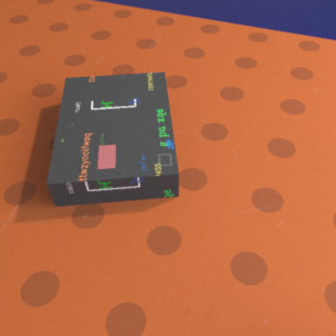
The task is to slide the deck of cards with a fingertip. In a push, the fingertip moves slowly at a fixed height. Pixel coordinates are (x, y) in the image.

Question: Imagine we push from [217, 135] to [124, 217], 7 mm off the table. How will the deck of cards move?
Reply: It slides, and turns clockwise by about 35° (seen from above).
